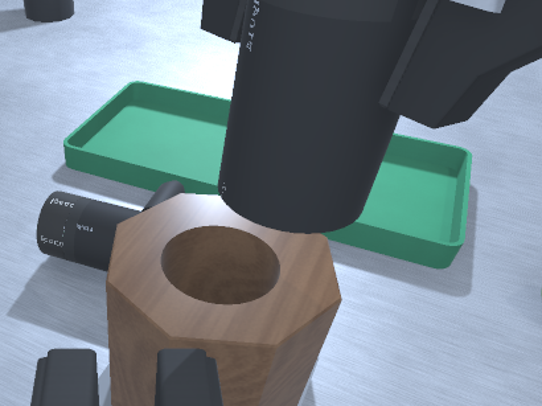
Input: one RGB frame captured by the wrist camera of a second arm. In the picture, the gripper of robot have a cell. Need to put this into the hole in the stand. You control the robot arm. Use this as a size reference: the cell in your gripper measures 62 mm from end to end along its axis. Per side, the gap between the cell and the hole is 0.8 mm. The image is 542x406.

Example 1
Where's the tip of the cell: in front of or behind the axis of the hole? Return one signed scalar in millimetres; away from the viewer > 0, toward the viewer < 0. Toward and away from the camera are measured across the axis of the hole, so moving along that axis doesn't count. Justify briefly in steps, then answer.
Lower end at x=288, y=193, hole at x=220, y=262
Gap along the axis ≈ 31.7 mm
Pushed straight in, it lands at x=263, y=291
Its miss has a component of 20.6 px toward the viewer
Scale that way ≈ 2.36 px/mm
Offset = 20.6 / 2.36 = 8.7 mm
=> -8.7

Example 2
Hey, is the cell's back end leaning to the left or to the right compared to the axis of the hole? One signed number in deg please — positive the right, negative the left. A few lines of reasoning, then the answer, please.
Lower end at x=288, y=193
30 mm back along its center line: x=326, y=55
If it were straight, that would be at x=324, y=58
The difference has a component of 1.7 px to the right
At about 5.45 px/mm, that's 1.7 / 5.45 = 0.3 mm
Its back end leans asin(0.3 / 30) = 1° that way, so its lower end points to the left
=> 1

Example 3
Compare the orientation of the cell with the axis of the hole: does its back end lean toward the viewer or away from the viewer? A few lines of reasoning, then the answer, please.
If it were straight, the cell would be seen about 58° from end-on
It's seen about 61° from end-on
Its back end leans 61 - 58 = 3° away from the viewer, so its lower end points toward the viewer
=> Away

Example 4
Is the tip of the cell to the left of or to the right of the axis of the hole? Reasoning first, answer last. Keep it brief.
Lower end at x=288, y=193, hole at x=220, y=262
Gap along the axis ≈ 31.7 mm
Pushed straight in, it lands at x=263, y=291
Its miss has a component of 48.2 px to the right
Scale that way ≈ 3.59 px/mm
Offset = 48.2 / 3.59 = 13.4 mm
=> Right
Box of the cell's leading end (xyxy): [217, 159, 362, 234]
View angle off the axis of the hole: 49 degrees
